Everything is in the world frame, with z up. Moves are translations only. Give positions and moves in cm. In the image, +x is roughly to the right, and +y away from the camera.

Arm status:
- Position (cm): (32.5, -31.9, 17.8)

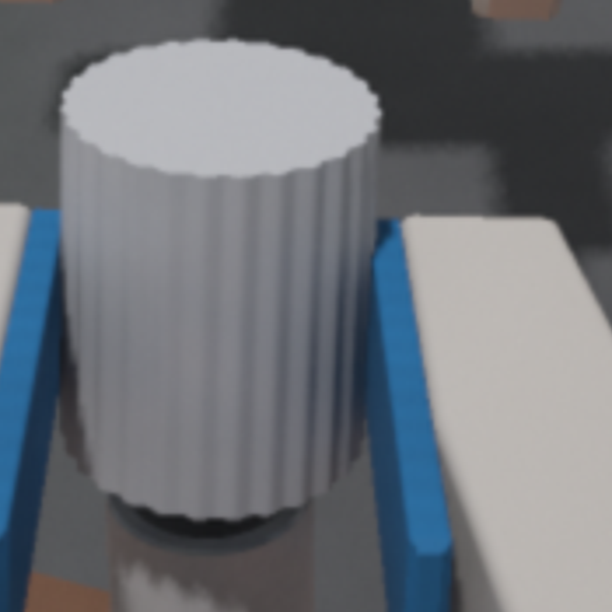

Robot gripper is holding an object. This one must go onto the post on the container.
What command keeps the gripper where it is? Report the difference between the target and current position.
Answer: (0.0, 0.0, 0.0)

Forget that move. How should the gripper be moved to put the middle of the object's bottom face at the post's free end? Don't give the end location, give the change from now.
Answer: (0.0, 0.0, -0.4)
